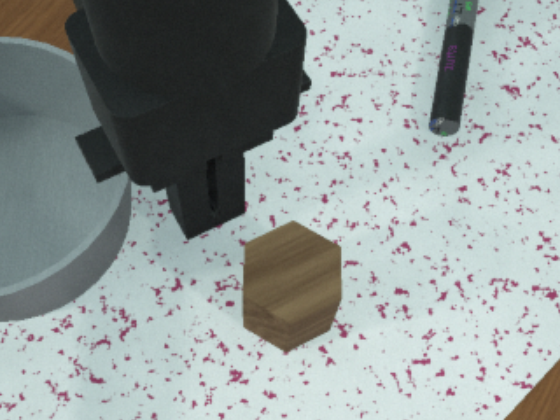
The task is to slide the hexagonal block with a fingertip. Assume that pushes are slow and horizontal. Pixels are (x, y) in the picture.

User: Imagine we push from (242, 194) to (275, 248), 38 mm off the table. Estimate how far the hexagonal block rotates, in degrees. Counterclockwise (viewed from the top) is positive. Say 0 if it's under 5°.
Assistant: 0
